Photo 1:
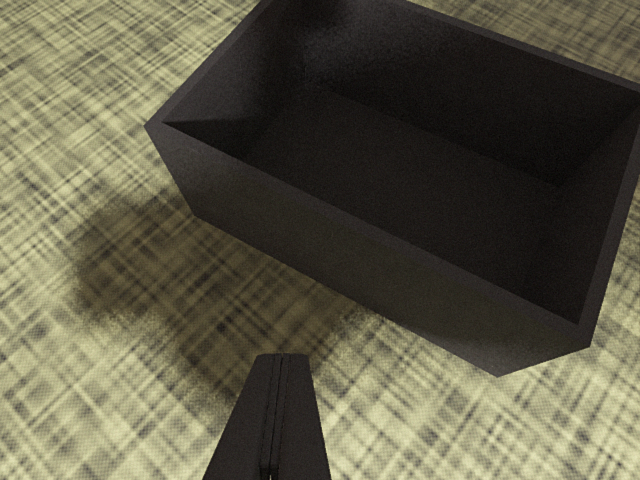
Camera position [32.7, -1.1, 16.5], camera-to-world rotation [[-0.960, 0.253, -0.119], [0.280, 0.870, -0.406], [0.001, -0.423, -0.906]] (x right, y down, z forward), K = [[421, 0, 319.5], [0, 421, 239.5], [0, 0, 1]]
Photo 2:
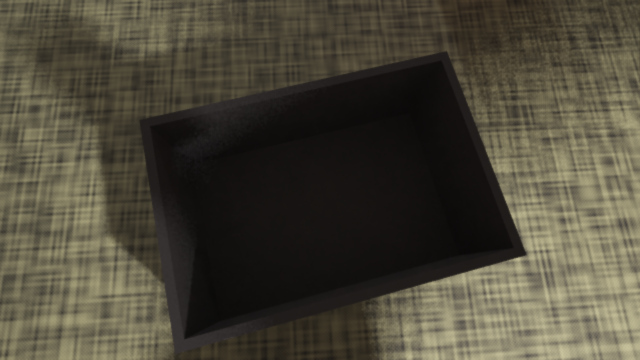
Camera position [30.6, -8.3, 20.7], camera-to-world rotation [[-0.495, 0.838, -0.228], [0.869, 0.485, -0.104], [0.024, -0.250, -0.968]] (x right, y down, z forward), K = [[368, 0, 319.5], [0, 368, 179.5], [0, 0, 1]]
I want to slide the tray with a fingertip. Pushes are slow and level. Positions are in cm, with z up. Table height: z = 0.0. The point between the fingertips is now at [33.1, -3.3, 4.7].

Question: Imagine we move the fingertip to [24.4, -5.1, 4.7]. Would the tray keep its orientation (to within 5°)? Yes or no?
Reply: No

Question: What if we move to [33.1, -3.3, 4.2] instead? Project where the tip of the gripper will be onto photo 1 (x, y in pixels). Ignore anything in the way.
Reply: [284, 361]

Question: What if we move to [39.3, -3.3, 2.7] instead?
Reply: [87, 429]

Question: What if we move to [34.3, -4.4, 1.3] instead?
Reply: [249, 353]

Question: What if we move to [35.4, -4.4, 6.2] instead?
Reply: [176, 331]
